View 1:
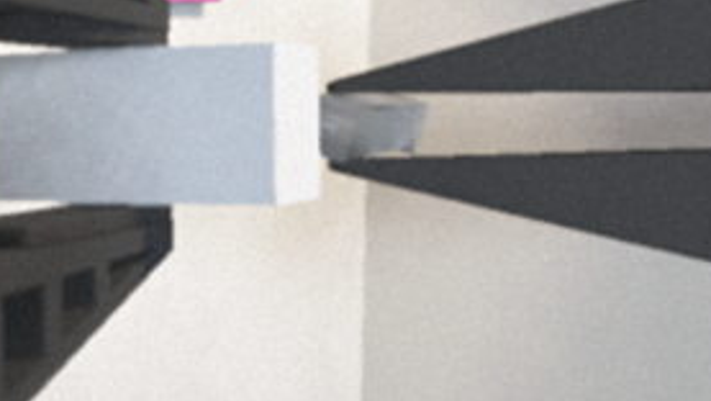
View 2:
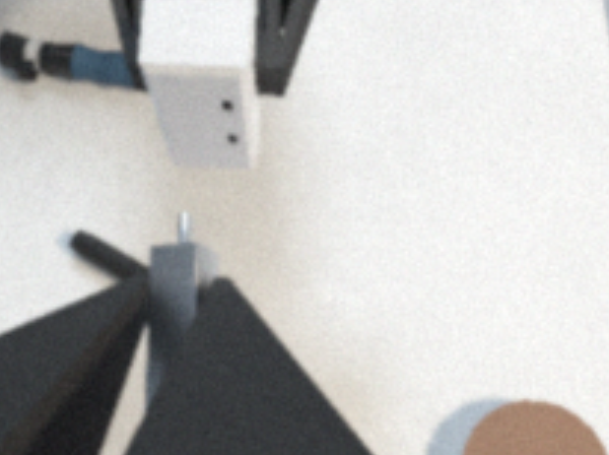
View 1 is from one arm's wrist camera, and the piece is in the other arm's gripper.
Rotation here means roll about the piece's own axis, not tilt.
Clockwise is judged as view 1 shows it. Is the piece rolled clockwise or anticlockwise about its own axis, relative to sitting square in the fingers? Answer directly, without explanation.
clockwise

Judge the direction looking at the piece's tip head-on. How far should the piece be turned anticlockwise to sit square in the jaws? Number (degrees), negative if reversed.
17.6

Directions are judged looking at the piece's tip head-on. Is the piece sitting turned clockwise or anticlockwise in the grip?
clockwise
